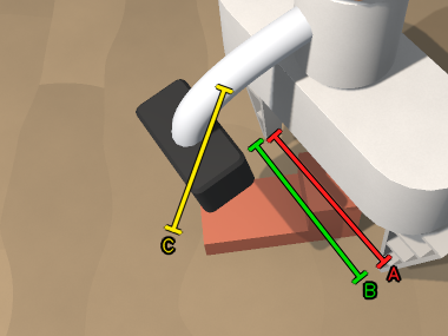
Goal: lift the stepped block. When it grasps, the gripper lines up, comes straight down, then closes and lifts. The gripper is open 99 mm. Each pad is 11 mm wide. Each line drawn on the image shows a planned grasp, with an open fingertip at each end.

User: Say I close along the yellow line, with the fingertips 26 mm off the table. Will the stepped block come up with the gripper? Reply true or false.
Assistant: false
